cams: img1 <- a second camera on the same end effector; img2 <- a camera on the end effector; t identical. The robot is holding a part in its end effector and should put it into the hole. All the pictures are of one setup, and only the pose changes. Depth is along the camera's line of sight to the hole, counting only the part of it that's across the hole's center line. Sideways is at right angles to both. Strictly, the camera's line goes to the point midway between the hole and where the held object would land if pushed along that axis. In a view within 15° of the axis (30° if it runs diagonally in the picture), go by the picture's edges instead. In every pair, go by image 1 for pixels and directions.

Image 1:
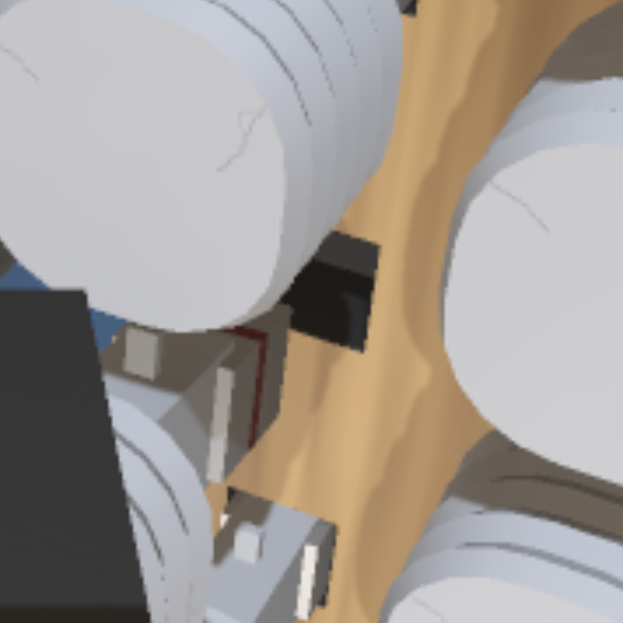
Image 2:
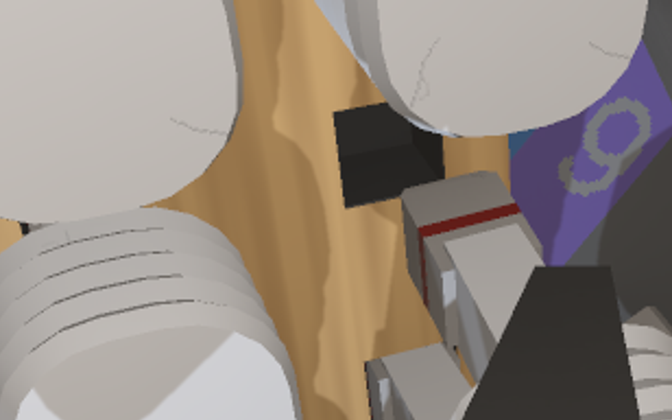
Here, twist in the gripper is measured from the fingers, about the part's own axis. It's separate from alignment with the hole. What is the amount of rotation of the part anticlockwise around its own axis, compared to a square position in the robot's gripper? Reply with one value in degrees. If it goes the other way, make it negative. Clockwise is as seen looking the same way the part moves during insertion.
0.0

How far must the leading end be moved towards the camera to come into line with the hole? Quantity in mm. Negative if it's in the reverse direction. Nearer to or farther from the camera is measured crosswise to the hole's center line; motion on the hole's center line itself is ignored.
-0.4

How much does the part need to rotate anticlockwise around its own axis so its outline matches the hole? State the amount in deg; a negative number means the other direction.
-2.5

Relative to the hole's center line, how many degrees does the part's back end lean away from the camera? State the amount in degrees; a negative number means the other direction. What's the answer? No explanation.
-8.1
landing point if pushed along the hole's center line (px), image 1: [293, 264]
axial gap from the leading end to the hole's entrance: 11.4 mm

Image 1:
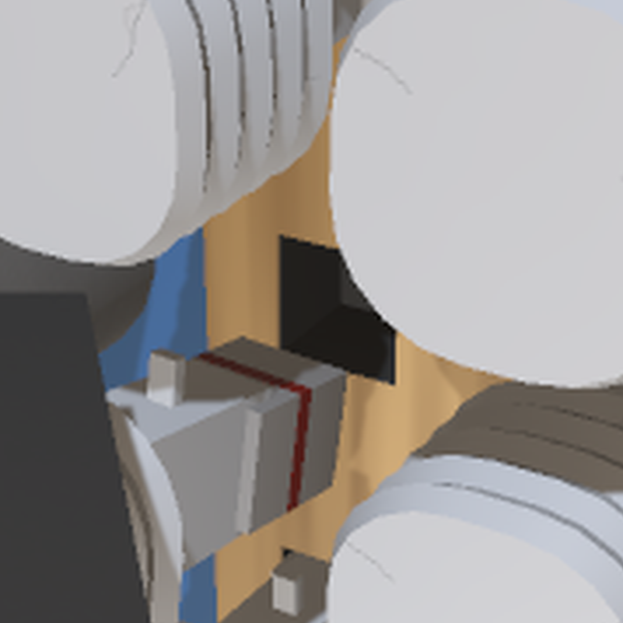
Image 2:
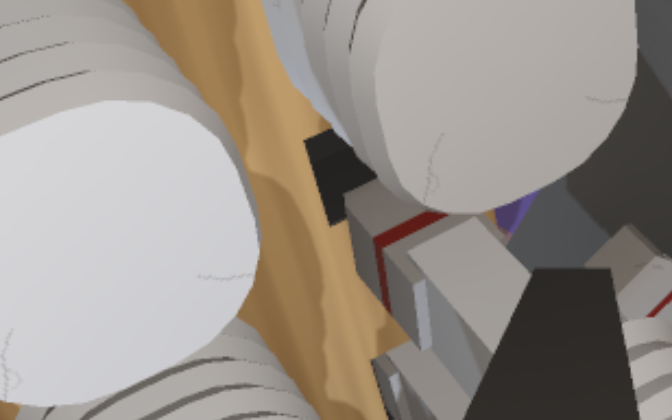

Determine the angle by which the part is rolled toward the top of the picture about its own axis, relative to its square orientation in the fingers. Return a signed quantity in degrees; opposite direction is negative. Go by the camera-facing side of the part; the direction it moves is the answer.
6.3

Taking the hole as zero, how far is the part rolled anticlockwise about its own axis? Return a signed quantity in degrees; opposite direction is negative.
-1.4

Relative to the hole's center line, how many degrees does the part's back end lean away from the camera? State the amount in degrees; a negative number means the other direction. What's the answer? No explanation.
-5.0
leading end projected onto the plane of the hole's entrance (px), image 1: [364, 349]
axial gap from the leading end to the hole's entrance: 10.6 mm

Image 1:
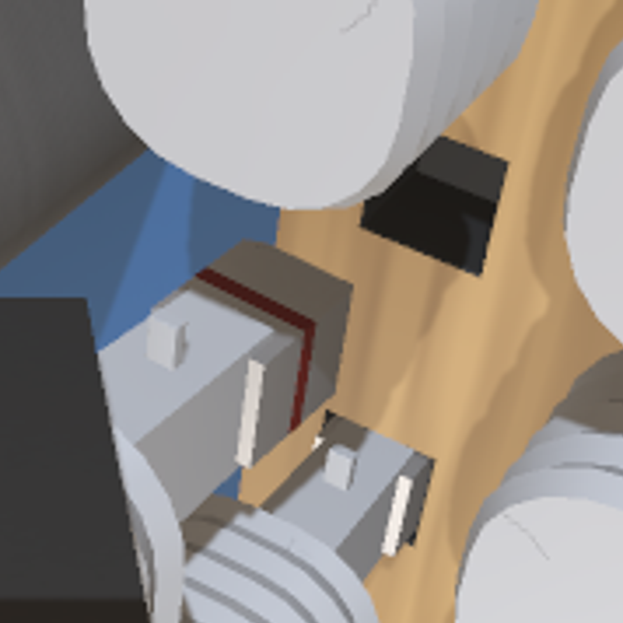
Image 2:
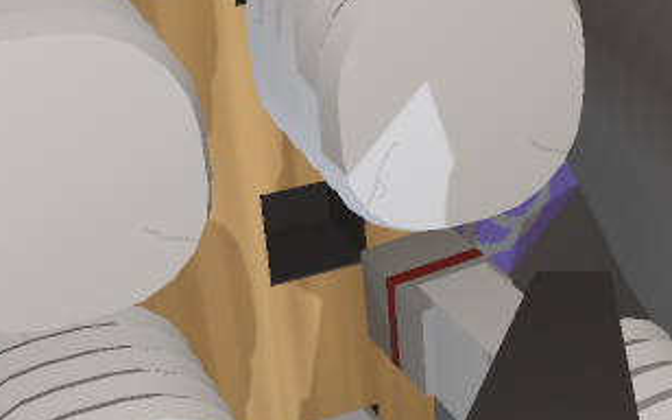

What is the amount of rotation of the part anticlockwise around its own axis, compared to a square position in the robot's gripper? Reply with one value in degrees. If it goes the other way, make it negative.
-3.9

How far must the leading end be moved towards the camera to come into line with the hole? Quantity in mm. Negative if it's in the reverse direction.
3.8

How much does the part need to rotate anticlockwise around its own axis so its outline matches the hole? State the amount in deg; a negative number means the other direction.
-0.8
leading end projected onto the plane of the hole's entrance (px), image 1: [395, 212]
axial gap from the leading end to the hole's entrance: 15.7 mm

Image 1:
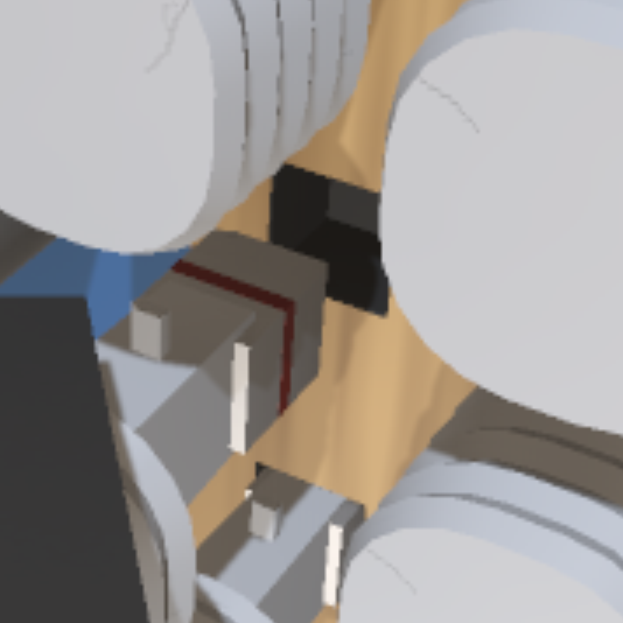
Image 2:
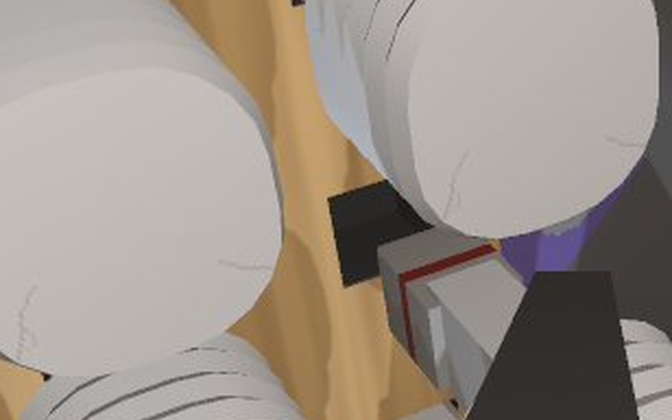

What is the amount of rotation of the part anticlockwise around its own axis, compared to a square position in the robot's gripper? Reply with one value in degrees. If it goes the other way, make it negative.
0.0

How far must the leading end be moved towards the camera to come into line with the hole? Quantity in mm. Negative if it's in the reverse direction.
0.0

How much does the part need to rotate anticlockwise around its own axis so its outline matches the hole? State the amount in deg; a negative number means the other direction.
0.0

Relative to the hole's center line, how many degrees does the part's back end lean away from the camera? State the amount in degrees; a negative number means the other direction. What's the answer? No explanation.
0.0
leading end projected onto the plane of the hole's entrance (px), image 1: [330, 239]
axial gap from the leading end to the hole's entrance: 8.4 mm

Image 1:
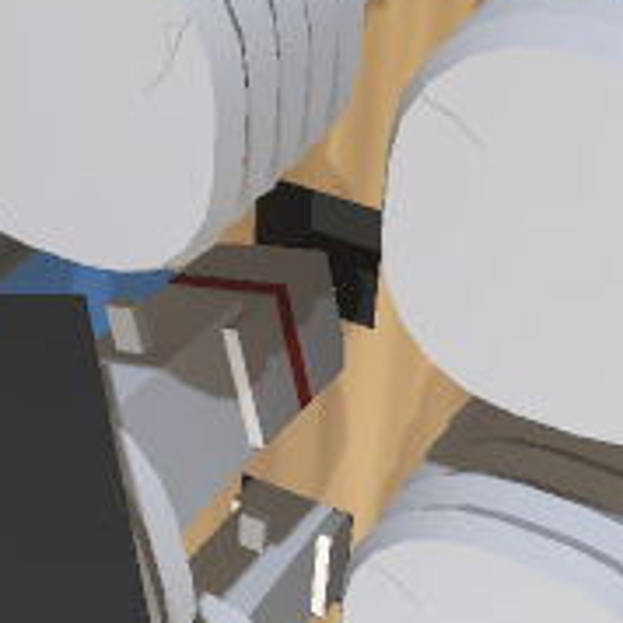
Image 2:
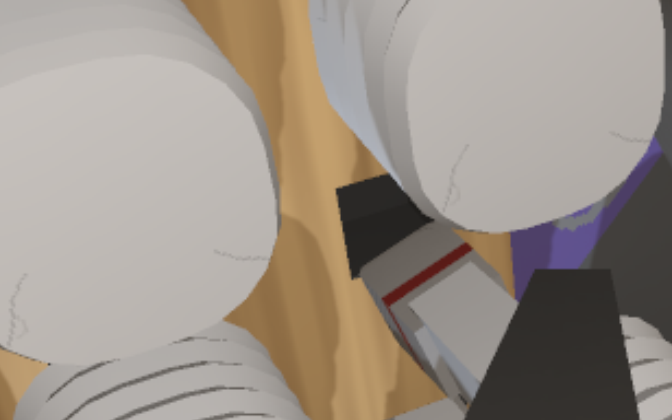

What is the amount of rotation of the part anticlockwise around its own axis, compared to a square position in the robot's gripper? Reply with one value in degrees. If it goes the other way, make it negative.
16.2

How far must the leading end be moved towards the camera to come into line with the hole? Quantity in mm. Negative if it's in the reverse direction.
-2.1

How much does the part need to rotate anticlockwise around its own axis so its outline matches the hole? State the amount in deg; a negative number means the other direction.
-16.2

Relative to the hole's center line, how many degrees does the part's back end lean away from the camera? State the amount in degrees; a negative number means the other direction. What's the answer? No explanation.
2.8
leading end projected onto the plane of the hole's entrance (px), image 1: [337, 244]
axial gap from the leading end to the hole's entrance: 7.9 mm

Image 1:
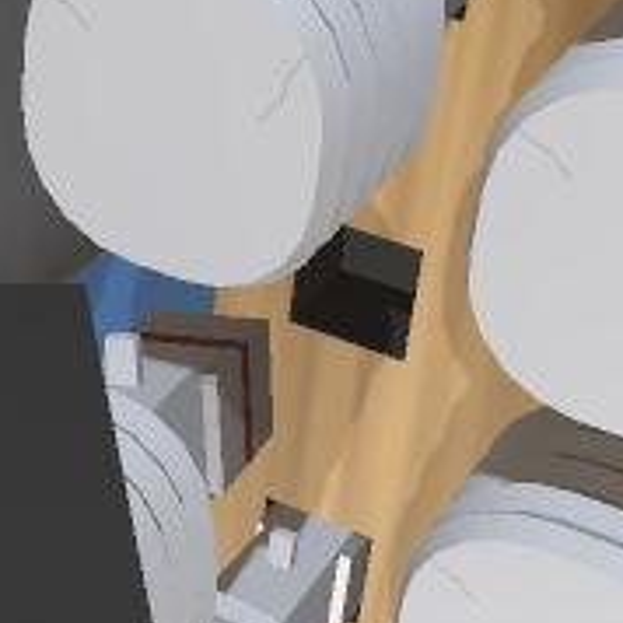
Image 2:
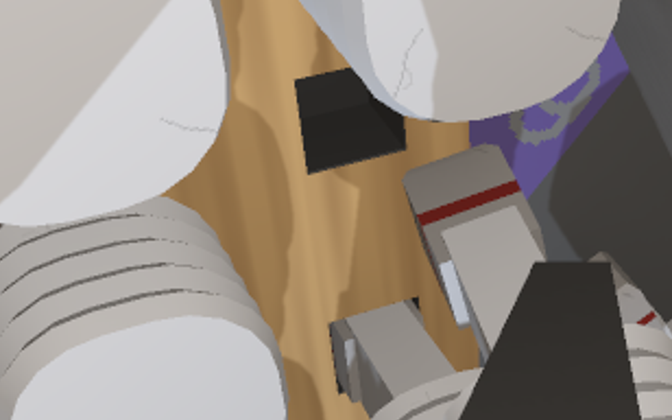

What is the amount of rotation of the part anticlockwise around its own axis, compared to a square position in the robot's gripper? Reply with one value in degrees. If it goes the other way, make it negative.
9.6

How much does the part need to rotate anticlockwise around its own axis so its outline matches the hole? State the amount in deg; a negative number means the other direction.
-12.1

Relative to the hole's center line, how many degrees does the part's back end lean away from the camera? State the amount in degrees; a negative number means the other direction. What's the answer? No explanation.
-10.9
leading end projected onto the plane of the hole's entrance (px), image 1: [309, 274]
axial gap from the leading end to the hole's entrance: 16.4 mm
